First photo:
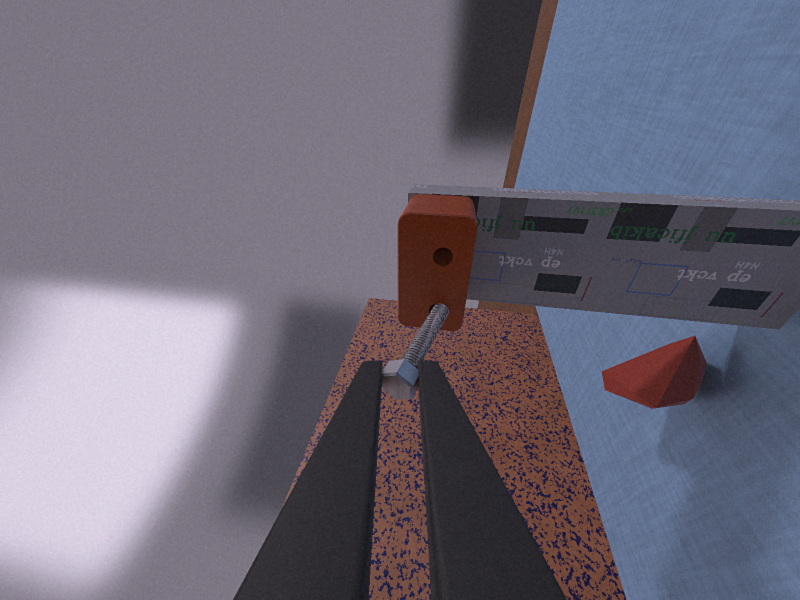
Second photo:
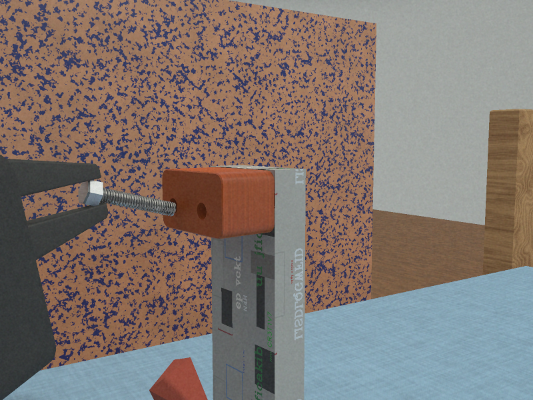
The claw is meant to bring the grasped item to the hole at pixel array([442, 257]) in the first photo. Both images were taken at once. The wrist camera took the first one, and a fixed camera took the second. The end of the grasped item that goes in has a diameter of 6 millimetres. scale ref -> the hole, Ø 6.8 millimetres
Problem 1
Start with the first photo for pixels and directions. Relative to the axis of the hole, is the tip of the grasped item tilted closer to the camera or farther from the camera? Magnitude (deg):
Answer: 0 deg
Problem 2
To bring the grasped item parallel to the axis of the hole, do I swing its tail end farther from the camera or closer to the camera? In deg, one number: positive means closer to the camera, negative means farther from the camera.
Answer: 0
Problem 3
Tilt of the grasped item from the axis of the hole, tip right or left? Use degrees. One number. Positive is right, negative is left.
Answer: 15
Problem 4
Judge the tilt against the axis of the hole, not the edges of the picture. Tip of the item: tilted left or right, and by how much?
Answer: Right by 15°
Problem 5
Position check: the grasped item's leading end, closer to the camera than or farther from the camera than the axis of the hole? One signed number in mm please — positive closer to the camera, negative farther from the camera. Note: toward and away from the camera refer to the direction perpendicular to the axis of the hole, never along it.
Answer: -21
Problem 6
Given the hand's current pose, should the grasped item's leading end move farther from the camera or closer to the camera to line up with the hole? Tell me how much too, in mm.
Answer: 21 mm closer
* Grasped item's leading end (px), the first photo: (441, 309)
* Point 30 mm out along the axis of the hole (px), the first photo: (437, 306)
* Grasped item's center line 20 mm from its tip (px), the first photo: (422, 342)
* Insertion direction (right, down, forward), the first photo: [0.17, -0.54, 0.83]
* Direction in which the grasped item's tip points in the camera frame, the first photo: [0.41, -0.49, 0.77]
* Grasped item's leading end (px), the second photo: (172, 209)
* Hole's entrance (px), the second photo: (201, 211)
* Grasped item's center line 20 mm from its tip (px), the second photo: (130, 200)
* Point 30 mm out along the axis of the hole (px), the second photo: (131, 217)
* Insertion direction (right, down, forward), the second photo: [0.77, -0.07, 0.63]
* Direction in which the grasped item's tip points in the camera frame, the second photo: [0.75, 0.18, 0.64]
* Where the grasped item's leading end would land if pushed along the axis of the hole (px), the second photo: (174, 209)
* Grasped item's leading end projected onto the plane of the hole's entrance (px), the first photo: (441, 308)
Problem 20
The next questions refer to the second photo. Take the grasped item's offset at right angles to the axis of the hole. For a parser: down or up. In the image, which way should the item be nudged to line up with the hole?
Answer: down
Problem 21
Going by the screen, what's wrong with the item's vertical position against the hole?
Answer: It's high
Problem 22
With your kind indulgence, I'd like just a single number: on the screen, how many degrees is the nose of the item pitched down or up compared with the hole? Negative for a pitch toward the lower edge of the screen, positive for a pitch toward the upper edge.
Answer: -14°
